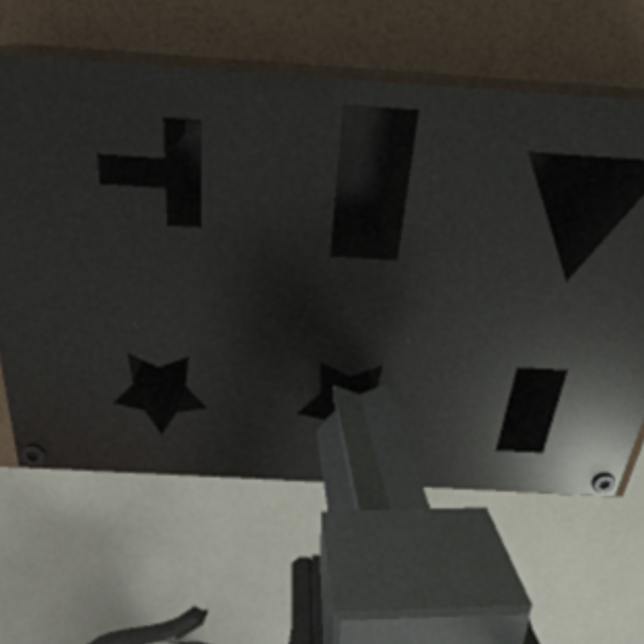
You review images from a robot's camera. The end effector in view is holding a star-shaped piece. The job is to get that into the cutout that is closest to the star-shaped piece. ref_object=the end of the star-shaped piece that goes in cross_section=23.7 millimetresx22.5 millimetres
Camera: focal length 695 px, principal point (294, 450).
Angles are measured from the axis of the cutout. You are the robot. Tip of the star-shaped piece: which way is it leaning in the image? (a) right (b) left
b

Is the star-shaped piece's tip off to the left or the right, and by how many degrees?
The left, 2.2°

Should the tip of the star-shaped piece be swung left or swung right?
It should be swung right.

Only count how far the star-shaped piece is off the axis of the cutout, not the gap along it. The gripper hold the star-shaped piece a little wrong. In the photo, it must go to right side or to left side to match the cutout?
Left side

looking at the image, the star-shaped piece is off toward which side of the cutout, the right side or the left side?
the right side

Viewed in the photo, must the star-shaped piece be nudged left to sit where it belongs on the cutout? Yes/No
Yes

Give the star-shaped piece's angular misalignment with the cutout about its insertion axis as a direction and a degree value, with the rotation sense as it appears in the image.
anticlockwise 3.6 deg

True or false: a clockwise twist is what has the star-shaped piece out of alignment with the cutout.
False

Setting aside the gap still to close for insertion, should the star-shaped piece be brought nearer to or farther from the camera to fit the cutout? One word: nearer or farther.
nearer

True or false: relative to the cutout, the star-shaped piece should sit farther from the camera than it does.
False

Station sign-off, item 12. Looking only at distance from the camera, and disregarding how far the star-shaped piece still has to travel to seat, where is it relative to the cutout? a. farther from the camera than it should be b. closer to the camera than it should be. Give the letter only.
a
